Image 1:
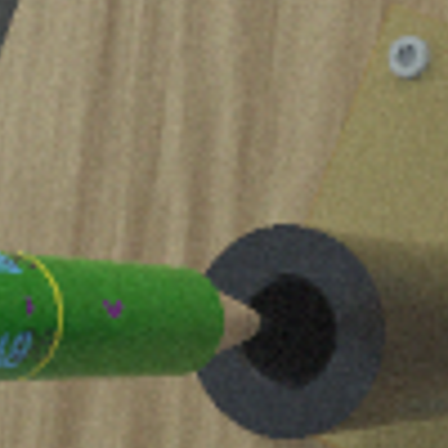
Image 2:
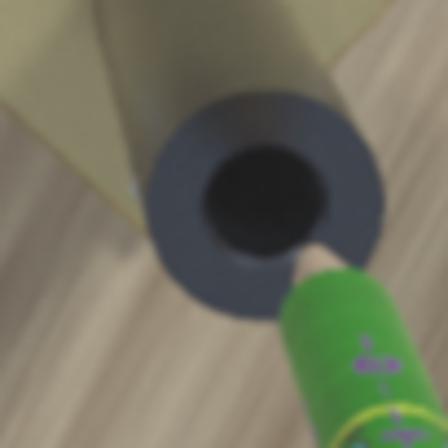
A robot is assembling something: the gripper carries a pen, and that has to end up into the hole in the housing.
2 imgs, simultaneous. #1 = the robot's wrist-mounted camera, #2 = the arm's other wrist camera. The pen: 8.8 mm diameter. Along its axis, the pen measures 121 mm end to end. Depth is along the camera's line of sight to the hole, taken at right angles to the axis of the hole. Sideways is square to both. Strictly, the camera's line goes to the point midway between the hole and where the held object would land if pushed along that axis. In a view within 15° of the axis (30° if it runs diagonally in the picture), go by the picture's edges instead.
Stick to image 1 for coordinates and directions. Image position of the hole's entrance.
x=284, y=331
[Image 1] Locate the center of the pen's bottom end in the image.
x=266, y=323
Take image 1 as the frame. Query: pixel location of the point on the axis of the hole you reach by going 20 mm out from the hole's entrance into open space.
x=182, y=333
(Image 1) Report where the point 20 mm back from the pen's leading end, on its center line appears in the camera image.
x=149, y=320
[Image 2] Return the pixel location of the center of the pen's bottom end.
x=307, y=243
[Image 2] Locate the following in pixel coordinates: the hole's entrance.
x=265, y=206
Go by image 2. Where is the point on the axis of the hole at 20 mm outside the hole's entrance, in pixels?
x=306, y=308
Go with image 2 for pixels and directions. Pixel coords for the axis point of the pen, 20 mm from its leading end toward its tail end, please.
x=348, y=349
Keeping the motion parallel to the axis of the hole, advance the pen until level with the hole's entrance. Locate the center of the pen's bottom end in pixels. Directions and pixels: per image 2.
x=291, y=205
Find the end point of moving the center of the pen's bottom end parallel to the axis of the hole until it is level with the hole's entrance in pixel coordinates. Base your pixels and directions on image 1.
x=303, y=323
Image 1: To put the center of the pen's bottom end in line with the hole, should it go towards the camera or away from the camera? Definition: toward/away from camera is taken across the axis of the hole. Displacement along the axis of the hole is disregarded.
away
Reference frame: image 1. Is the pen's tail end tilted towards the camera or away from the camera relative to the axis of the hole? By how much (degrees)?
2° away
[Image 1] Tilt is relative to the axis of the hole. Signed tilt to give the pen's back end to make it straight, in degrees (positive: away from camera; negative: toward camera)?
-2°
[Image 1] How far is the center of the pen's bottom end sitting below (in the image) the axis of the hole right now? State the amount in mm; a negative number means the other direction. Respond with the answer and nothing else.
-0.8
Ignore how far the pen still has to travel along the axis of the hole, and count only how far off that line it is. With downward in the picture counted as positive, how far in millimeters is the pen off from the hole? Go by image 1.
-0.8 mm
